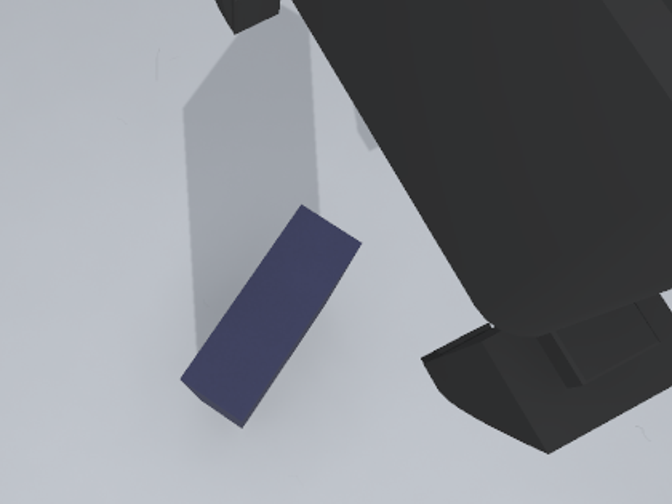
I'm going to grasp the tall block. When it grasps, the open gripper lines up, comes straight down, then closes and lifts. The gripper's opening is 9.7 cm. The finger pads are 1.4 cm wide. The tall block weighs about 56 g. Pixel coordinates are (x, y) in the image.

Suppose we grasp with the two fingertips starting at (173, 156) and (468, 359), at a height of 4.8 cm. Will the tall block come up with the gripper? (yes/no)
yes
